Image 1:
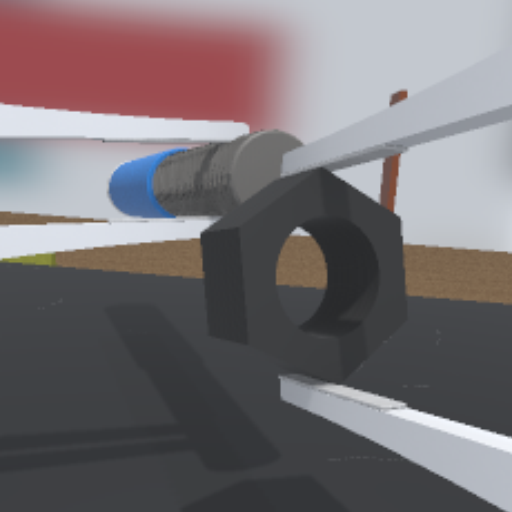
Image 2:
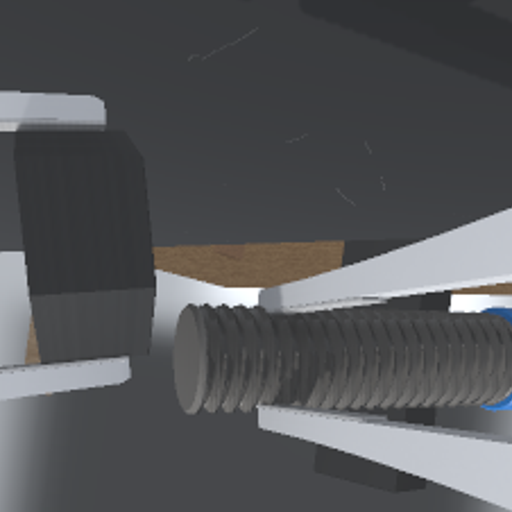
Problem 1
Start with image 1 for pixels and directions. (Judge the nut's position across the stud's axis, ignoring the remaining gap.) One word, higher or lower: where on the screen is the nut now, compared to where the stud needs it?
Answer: lower
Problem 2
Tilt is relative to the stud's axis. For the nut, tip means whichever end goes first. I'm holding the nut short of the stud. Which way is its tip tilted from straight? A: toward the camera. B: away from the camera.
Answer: A
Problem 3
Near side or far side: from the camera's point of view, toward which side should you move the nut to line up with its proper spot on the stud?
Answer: Far side
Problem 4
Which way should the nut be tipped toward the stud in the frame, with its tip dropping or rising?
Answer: rising
